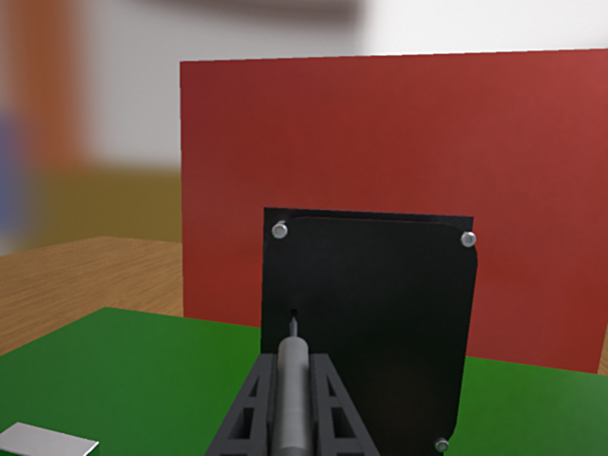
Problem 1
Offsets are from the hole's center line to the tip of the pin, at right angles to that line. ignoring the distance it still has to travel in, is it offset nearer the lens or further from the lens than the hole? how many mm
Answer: further from the lens, 1 mm
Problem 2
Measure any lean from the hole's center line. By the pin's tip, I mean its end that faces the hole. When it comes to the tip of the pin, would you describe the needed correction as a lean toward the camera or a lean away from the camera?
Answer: Away
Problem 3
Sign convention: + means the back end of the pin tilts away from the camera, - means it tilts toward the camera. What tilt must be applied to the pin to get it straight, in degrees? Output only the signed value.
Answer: -9
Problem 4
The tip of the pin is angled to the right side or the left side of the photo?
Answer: It is angled to the left side.
